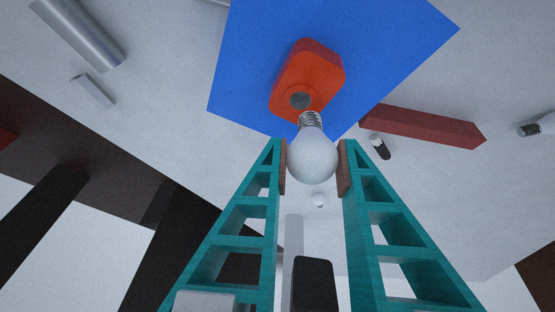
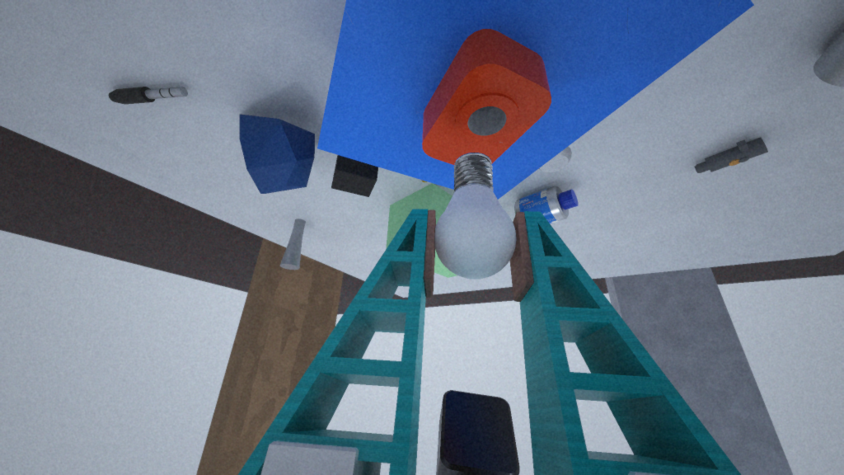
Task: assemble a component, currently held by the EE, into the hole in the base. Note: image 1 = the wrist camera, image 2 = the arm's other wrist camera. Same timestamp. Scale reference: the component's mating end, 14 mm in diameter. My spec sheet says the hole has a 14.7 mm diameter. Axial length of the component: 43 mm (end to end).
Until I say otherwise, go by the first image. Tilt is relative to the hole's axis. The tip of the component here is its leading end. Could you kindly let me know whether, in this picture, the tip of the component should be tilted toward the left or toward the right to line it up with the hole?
The tip should be tilted toward the right.
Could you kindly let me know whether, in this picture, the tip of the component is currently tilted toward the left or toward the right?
The tip is tilted toward the left.
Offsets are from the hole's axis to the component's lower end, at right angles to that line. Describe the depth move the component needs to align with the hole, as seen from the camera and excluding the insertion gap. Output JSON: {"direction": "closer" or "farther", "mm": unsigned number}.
{"direction": "farther", "mm": 1.1}
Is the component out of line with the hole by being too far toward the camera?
Yes
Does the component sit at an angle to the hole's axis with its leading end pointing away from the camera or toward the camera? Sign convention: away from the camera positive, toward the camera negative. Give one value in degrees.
0
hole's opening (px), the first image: (300, 101)
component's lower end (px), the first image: (309, 118)
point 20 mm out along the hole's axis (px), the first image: (299, 121)
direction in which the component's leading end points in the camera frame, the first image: [0.07, -0.78, 0.62]
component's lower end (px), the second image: (472, 164)
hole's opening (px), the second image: (486, 121)
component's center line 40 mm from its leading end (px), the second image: (474, 267)
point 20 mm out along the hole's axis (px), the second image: (490, 163)
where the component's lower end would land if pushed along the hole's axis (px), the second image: (470, 125)
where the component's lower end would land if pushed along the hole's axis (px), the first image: (309, 99)
